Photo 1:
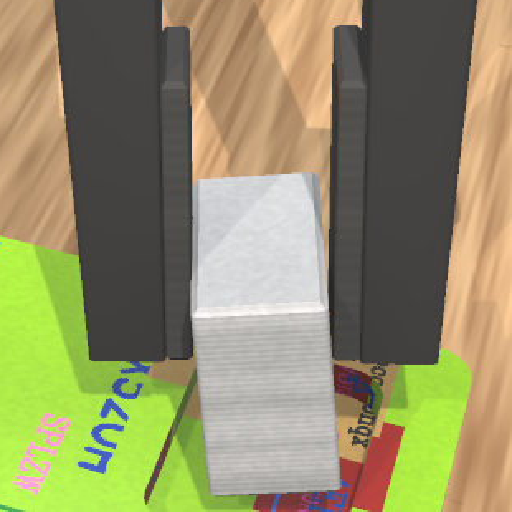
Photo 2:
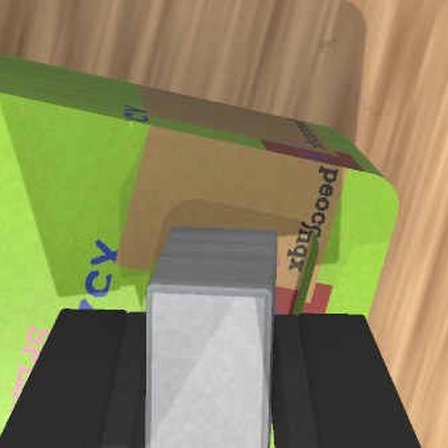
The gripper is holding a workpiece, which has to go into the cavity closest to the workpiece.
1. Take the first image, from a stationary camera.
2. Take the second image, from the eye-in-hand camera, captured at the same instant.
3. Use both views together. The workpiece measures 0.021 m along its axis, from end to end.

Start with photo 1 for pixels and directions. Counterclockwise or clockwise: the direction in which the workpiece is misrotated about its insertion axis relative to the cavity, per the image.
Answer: counterclockwise

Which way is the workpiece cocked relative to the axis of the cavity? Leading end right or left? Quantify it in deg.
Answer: Right, 12 degrees

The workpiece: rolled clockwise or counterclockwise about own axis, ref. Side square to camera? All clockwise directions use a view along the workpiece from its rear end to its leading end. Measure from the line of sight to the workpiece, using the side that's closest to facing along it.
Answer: Clockwise

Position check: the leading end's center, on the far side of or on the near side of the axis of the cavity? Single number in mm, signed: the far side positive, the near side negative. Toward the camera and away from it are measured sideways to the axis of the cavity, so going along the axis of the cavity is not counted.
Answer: 1.3

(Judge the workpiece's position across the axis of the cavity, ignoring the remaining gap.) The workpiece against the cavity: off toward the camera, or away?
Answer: away
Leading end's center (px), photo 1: (273, 421)
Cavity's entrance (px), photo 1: (267, 443)
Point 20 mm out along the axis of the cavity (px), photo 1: (297, 273)
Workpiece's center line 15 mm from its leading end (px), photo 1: (261, 290)
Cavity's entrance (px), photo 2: (217, 328)
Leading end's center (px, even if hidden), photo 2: (222, 323)
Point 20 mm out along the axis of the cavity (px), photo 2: (243, 411)
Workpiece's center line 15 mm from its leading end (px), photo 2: (211, 377)
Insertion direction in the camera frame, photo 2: [-0.13, -0.21, 0.97]
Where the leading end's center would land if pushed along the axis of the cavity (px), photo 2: (220, 317)
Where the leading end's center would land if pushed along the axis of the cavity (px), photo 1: (270, 435)

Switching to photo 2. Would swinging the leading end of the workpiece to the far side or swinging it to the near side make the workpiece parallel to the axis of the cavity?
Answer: Near side

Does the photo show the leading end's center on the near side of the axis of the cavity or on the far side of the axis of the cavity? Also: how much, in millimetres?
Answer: Near side, 1.1 mm

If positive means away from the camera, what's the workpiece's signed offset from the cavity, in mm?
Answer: -1.1 mm
